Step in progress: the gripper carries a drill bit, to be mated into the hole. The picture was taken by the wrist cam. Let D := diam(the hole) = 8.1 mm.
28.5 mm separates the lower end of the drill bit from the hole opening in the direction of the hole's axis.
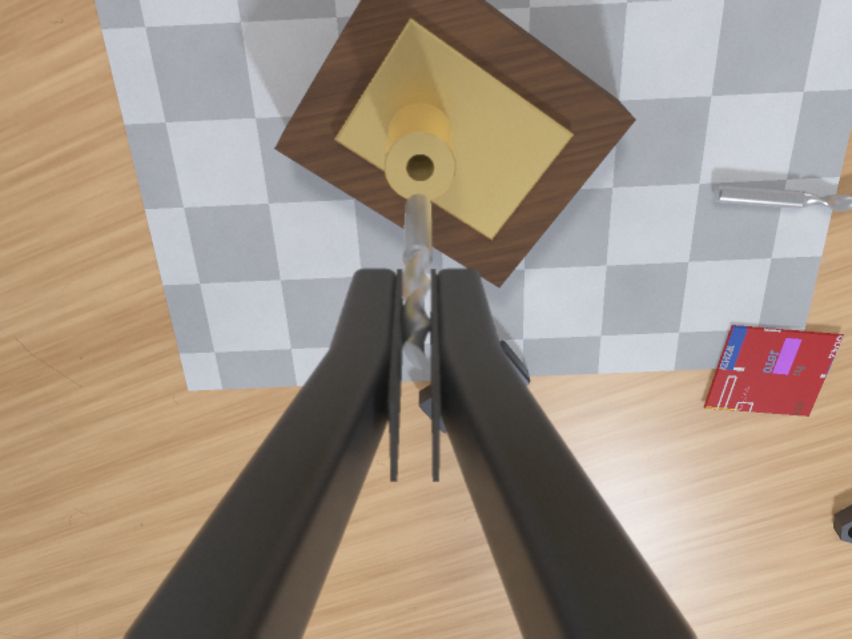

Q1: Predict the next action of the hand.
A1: It's lined up and straight, so slide it straight in.
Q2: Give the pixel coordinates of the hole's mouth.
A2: x=420, y=167
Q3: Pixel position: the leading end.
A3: x=418, y=205
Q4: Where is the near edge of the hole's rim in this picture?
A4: x=420, y=154
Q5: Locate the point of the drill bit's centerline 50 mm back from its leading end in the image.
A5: x=417, y=297
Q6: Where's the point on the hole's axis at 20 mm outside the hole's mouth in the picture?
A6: x=420, y=192
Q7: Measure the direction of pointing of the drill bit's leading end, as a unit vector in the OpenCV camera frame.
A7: [0.00, -0.50, 0.87]
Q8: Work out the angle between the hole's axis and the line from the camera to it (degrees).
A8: 18.7 deg
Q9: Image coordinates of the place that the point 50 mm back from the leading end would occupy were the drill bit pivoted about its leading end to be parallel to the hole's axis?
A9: x=418, y=297
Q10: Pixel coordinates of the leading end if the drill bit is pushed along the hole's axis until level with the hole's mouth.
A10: x=418, y=168
